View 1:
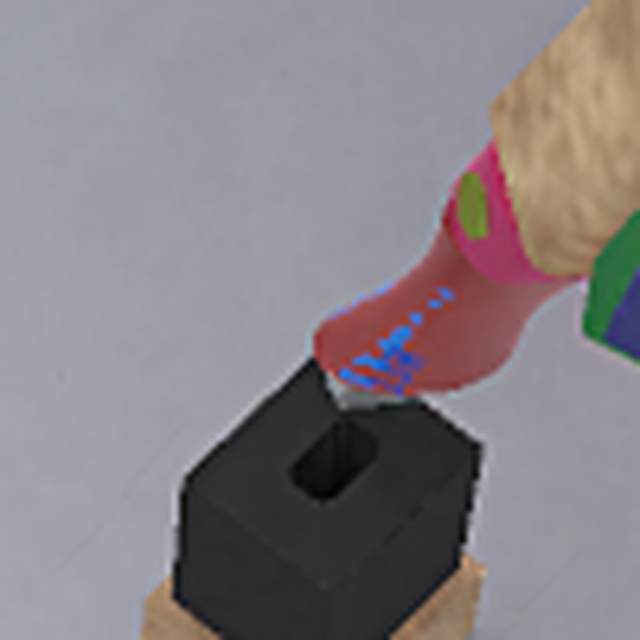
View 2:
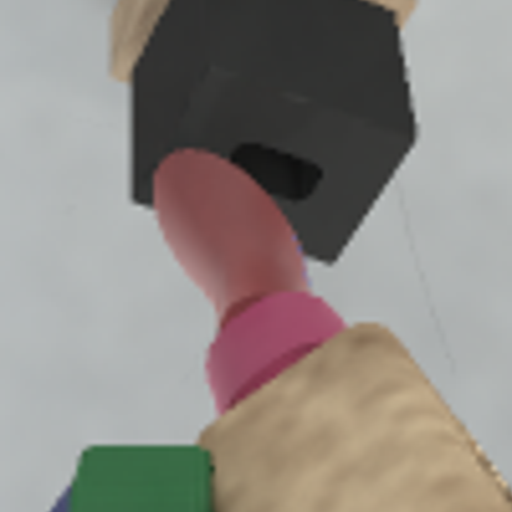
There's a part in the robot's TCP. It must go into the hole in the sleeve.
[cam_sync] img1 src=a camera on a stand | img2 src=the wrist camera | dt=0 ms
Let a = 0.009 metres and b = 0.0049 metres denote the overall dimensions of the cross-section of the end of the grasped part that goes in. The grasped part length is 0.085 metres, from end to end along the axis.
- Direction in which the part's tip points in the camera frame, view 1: [-0.26, 0.46, 0.85]
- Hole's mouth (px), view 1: (334, 459)
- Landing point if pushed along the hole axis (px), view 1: (353, 401)
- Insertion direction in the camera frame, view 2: [-0.09, -0.68, 0.73]
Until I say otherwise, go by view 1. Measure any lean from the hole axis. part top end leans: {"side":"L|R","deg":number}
{"side":"R","deg":18}
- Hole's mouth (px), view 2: (273, 172)
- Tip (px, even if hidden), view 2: (201, 179)
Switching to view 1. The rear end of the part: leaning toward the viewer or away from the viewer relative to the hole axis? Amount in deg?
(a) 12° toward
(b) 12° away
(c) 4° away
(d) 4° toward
a
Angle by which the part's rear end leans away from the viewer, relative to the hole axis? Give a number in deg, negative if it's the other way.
-12
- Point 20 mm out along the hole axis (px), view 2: (285, 314)
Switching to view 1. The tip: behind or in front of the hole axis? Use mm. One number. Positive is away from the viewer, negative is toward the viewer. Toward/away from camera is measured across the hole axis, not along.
7.0
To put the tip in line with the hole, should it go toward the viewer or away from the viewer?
Toward
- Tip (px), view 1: (353, 396)
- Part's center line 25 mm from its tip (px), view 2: (252, 280)
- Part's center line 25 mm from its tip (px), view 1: (453, 308)
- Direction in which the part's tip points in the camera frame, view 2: [-0.25, -0.39, 0.89]
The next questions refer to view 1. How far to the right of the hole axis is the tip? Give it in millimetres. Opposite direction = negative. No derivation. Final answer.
0.9
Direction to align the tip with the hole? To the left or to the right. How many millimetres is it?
0.9 mm left
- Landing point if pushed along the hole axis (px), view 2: (201, 174)
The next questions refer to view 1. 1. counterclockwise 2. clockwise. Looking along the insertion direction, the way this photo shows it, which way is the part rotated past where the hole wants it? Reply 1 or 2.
2
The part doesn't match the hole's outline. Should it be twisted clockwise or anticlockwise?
anticlockwise
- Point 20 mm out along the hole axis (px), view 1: (352, 337)
